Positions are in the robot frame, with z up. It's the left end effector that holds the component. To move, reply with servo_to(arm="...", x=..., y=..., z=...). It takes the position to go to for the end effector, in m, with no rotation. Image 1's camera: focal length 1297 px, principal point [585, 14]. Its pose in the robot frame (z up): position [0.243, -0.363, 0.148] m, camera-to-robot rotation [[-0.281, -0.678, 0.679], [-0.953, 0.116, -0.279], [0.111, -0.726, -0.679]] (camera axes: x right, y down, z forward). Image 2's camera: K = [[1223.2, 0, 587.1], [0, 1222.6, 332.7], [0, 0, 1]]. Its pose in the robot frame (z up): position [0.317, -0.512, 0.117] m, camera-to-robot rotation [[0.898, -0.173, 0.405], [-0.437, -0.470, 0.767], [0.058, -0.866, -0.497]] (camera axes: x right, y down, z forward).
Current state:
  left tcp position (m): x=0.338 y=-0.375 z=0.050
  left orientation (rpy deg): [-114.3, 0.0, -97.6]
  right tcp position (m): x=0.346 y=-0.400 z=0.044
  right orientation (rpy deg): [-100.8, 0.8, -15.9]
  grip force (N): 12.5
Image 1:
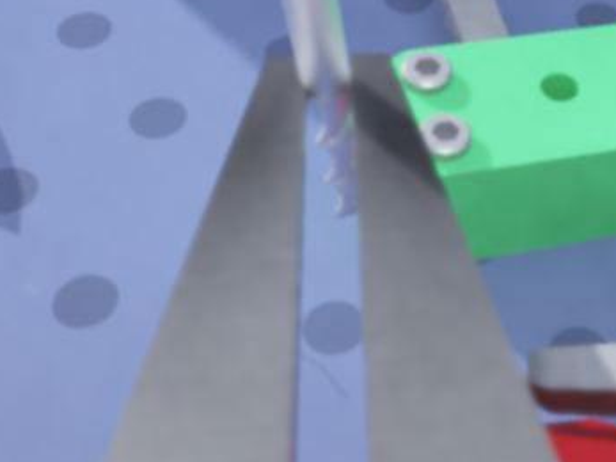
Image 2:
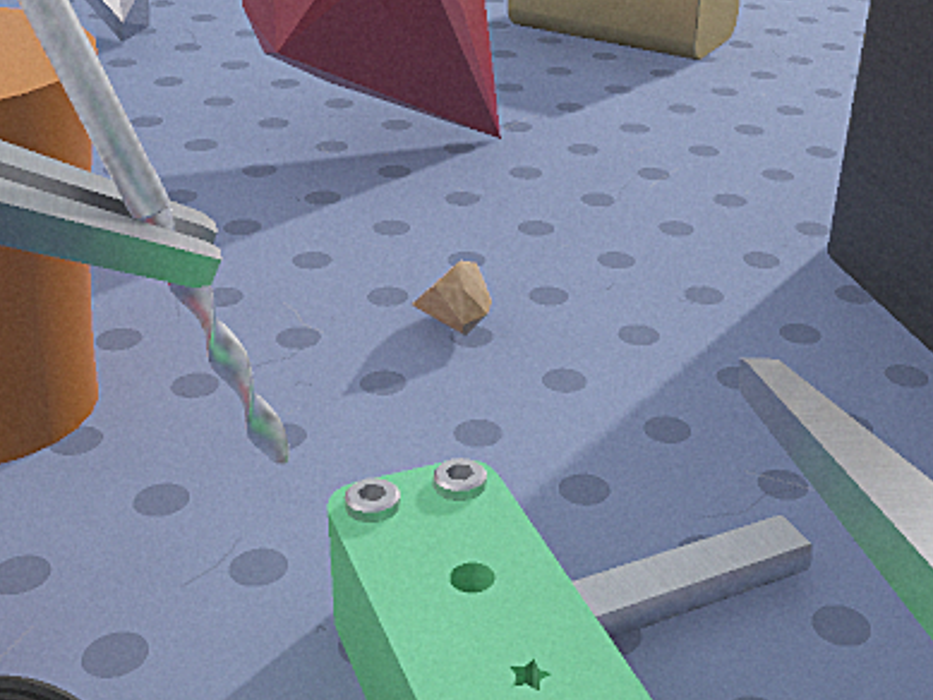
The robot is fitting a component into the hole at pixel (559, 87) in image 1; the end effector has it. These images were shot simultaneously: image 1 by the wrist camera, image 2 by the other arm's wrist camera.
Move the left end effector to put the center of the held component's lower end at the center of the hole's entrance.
servo_to(arm="left", x=0.353, y=-0.406, z=0.049)
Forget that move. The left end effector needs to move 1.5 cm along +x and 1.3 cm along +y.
servo_to(arm="left", x=0.353, y=-0.362, z=0.050)
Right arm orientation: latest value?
[-100.8, 0.8, -15.9]
